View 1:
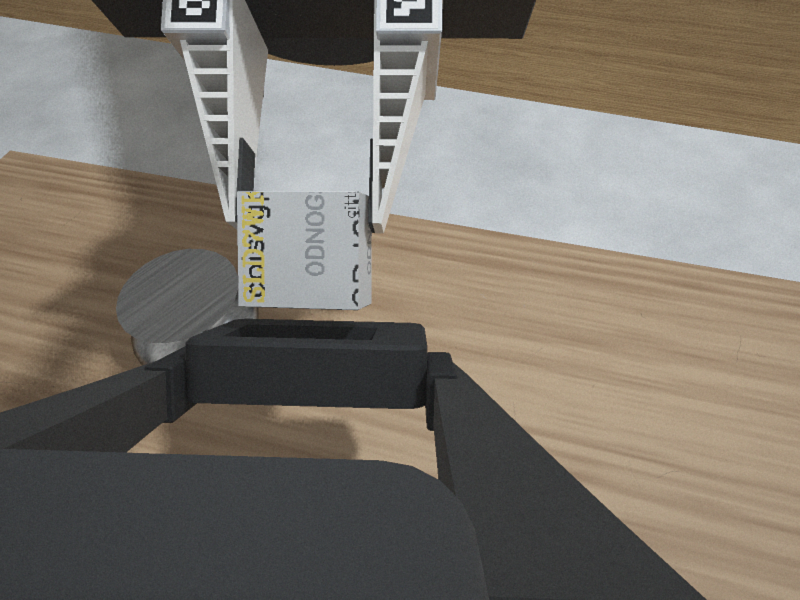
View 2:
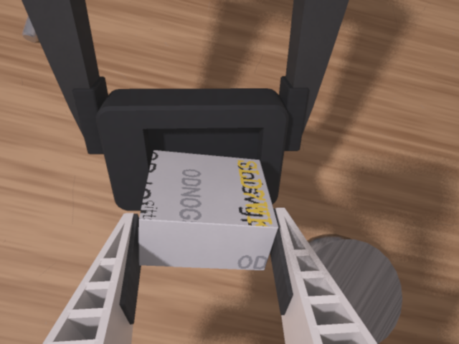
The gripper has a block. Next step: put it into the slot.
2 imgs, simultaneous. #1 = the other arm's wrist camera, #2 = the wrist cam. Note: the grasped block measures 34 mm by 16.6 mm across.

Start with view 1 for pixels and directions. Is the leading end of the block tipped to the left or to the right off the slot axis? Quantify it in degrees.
Right, 1 deg
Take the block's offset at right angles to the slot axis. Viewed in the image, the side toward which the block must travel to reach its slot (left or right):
Left
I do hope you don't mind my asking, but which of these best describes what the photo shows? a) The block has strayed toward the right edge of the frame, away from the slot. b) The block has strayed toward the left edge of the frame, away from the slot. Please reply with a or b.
a
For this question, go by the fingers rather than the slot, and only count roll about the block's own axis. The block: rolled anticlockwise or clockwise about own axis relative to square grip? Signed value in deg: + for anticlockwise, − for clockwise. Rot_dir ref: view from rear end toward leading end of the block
-8
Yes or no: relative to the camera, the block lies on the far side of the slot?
Yes
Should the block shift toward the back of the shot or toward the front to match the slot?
Toward the front
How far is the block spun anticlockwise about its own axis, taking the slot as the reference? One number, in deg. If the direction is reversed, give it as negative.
-8
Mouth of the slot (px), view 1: [305, 331]
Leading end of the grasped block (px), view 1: [307, 305]
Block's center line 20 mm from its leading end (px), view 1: [307, 235]
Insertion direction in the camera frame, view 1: [-0.02, 1.00, 0.10]
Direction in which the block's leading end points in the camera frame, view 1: [-0.01, 1.00, 0.10]
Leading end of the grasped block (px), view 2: [205, 175]
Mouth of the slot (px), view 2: [204, 156]
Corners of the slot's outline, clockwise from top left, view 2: [142, 128], [263, 127], [258, 181], [150, 183]
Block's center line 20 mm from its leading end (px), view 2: [206, 216]
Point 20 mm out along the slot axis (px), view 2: [205, 192]
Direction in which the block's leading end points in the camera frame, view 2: [-0.08, -0.57, 0.82]
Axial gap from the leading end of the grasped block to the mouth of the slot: 7.2 mm
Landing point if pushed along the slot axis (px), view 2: [204, 164]
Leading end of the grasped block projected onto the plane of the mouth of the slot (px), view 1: [307, 330]
